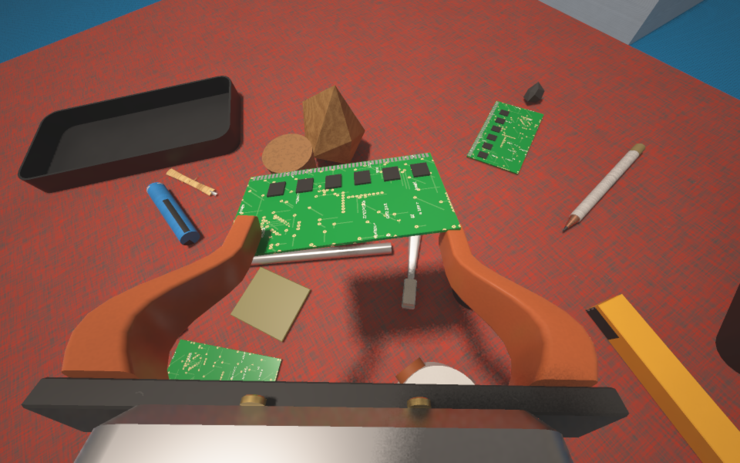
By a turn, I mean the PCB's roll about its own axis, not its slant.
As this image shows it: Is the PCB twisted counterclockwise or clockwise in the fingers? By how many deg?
10° counterclockwise

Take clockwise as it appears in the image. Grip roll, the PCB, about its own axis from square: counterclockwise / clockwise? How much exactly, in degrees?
10° counterclockwise
